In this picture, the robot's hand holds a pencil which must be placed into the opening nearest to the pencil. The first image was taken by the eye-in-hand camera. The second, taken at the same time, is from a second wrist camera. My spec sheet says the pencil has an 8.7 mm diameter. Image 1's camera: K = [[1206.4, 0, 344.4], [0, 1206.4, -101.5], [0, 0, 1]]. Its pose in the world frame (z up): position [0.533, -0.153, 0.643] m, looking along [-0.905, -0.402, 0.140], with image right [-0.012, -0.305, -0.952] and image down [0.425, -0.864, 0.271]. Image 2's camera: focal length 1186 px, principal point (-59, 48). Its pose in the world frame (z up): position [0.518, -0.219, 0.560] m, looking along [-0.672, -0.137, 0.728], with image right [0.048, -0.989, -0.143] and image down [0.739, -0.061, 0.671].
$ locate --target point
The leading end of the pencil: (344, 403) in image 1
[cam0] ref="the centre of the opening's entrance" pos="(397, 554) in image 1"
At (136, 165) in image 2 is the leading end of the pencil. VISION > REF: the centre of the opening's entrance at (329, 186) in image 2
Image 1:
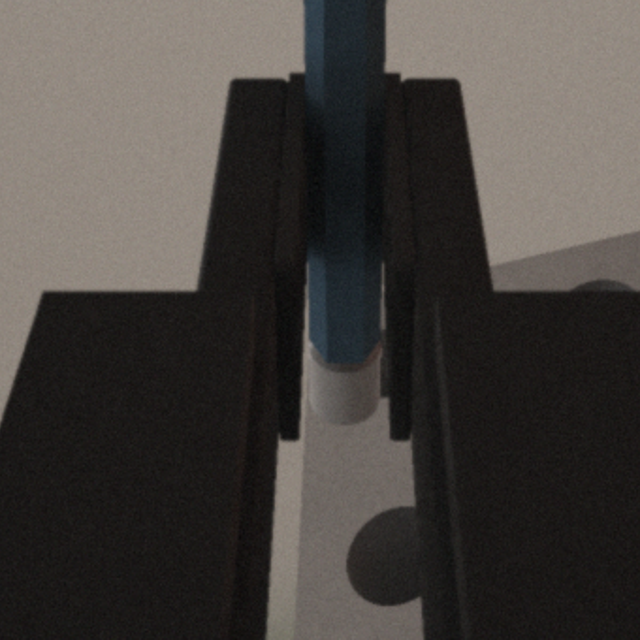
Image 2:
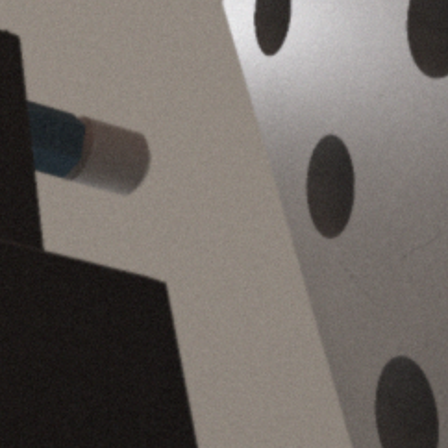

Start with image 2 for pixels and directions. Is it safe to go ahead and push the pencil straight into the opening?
Not yet. Tilt the pencil's back end 11.5° down in the image and 13.6° away from the camera, pivoting on its leading end. Then guide it straight in.
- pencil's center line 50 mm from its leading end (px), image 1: (344, 55)
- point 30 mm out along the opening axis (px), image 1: (326, 396)
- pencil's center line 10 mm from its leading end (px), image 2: (71, 146)
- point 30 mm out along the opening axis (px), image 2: (115, 176)
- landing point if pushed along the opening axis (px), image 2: (332, 175)
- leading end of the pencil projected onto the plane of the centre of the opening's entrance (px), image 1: (407, 547)

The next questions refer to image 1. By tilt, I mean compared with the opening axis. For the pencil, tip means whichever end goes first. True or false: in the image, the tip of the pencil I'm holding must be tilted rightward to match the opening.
True

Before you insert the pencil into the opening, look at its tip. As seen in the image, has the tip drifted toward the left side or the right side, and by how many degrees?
The left side, 17.0 degrees

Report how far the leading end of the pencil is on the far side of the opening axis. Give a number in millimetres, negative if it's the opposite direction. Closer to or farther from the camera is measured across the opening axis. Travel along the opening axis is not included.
0.2
